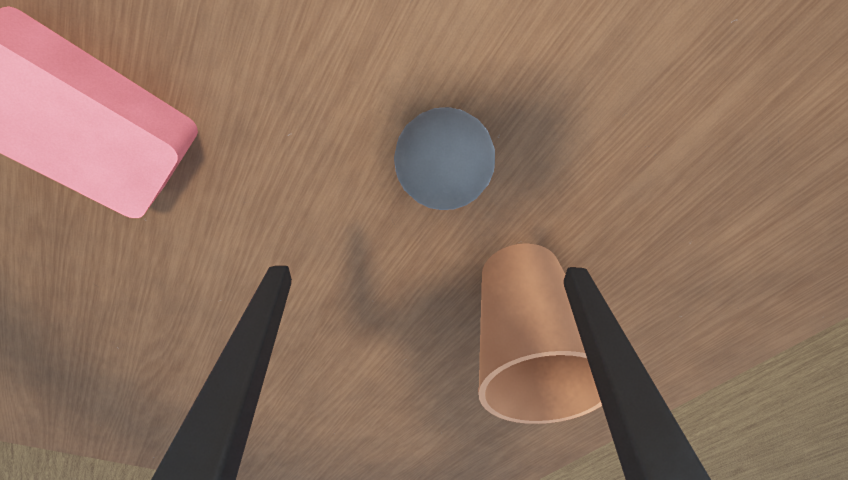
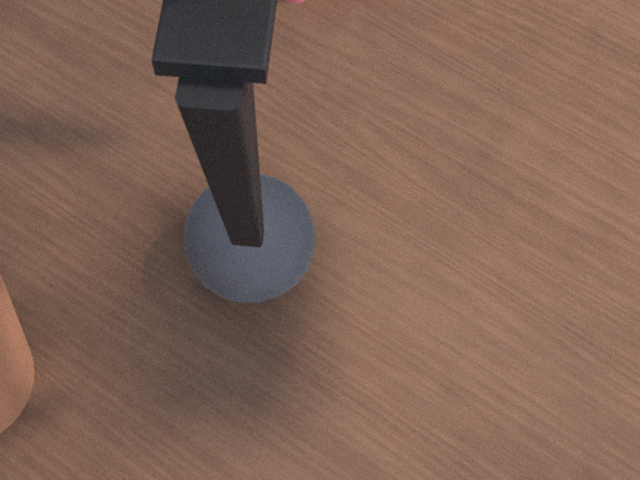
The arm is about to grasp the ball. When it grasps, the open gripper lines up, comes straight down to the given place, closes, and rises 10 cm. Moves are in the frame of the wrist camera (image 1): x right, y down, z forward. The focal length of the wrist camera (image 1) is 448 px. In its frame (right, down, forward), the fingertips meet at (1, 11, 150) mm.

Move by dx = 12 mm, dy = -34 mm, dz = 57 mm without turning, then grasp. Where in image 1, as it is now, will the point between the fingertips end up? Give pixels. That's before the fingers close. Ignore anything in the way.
(452, 191)

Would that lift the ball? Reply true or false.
false

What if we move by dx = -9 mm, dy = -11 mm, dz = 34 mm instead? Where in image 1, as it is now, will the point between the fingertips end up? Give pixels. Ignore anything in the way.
(405, 240)

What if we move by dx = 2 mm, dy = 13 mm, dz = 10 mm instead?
(432, 309)

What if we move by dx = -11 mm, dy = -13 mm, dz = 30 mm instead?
(400, 235)

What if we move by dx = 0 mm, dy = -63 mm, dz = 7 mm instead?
(428, 91)

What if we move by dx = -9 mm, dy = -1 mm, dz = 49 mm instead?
(407, 264)

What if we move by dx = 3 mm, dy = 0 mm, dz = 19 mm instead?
(434, 270)

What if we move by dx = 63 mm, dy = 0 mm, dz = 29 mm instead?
(586, 268)

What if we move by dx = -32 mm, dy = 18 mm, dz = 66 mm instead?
(361, 301)
